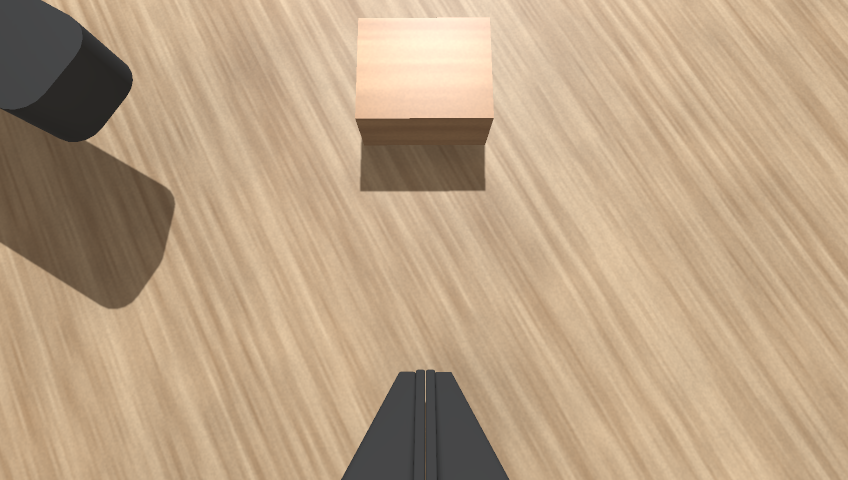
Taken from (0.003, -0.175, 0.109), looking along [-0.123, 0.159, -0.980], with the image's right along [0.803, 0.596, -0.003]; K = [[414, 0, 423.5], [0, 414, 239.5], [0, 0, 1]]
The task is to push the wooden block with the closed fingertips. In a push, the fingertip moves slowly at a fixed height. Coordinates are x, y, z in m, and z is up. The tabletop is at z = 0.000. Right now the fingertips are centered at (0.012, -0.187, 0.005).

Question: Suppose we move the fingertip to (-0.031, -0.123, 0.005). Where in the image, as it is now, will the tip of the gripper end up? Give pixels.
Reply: (439, 97)

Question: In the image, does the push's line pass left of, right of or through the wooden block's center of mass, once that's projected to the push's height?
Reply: Right of it

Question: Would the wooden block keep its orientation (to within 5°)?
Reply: No
